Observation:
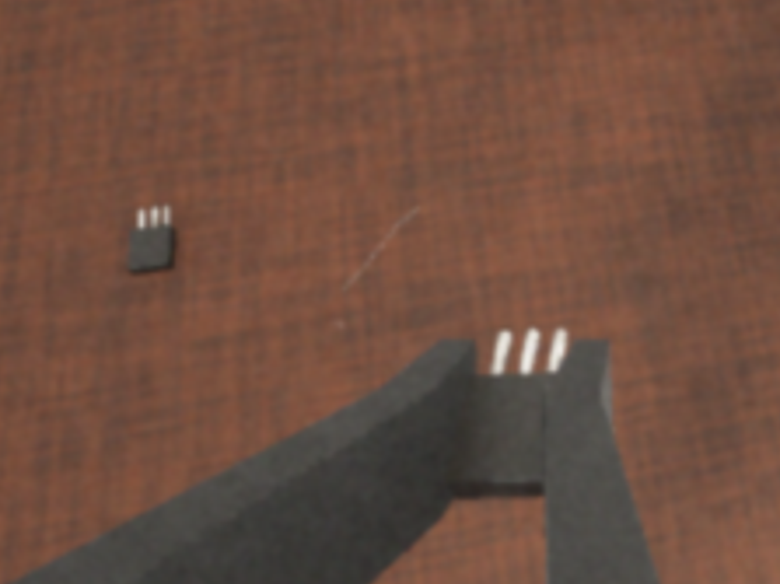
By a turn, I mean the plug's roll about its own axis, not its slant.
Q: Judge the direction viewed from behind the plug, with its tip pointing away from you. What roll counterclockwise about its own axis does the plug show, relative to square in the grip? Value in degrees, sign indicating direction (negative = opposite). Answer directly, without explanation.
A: 5

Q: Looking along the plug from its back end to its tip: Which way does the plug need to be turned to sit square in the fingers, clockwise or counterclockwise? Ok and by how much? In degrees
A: clockwise, 5°
